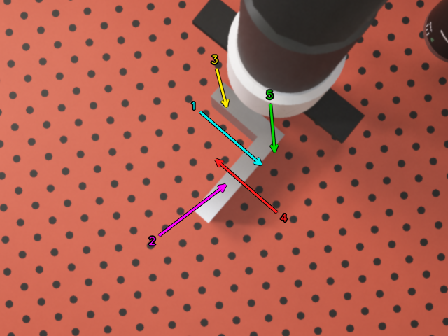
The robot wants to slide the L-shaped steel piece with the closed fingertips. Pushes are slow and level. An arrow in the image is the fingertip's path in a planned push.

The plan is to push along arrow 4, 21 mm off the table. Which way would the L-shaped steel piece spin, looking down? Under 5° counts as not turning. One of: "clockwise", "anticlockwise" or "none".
clockwise
